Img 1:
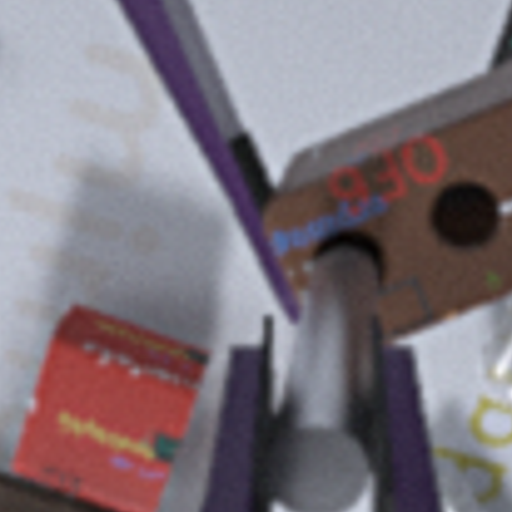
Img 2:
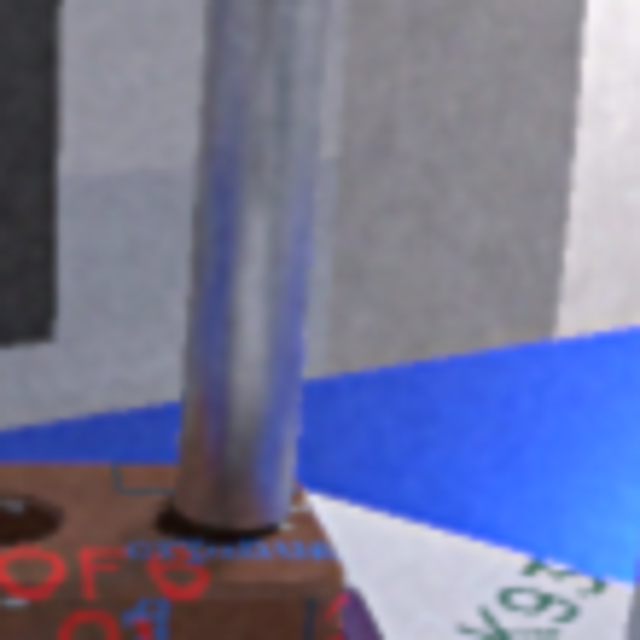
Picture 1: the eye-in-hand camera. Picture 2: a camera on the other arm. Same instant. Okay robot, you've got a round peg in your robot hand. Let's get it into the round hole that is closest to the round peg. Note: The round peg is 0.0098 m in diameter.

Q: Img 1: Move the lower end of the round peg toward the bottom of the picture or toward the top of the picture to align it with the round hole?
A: up

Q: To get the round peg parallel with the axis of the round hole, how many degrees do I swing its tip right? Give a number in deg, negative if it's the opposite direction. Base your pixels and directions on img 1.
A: -0.6

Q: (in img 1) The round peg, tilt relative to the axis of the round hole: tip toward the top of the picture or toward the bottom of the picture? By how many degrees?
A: 1.0° up

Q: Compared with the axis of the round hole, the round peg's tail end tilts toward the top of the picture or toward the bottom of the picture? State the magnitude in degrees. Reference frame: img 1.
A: 1.0° down
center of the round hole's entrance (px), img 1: (350, 263)
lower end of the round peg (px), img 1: (344, 282)
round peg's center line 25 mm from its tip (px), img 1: (336, 338)
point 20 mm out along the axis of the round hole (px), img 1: (346, 301)
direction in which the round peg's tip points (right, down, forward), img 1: [0.00, -0.22, 0.98]
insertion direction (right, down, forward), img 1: [-0.01, -0.20, 0.98]
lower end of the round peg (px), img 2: (232, 505)
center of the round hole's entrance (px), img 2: (213, 518)
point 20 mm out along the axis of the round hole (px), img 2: (227, 280)
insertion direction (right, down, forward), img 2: [-0.03, 0.94, 0.33]
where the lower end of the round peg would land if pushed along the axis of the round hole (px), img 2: (232, 507)
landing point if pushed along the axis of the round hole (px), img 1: (344, 281)

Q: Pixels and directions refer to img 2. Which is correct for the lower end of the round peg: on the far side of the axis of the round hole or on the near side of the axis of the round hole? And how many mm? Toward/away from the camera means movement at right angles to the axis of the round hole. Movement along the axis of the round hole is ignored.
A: 2 mm to the far side
